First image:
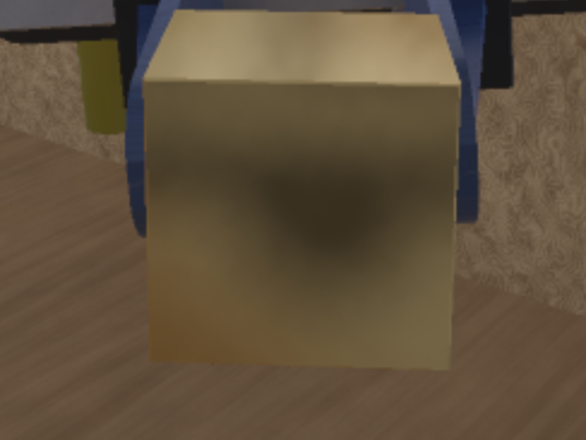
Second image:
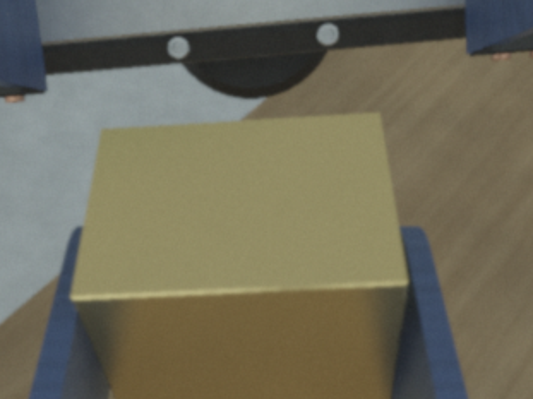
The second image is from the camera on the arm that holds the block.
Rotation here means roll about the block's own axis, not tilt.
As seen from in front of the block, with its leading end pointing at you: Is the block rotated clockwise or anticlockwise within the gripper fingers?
Clockwise

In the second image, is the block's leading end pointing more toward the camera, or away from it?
Away
